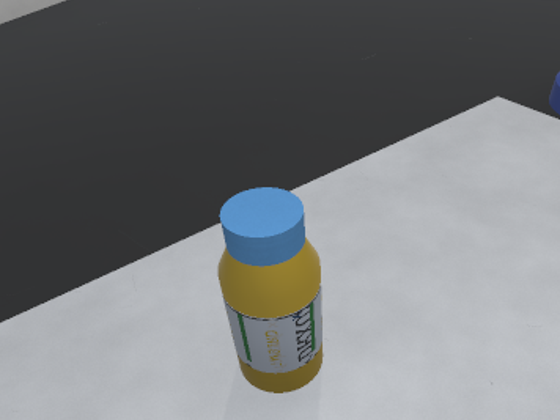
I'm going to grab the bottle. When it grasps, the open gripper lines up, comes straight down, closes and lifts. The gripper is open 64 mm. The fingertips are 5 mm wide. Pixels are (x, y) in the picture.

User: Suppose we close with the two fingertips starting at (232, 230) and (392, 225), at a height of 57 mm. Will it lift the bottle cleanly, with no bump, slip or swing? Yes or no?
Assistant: No
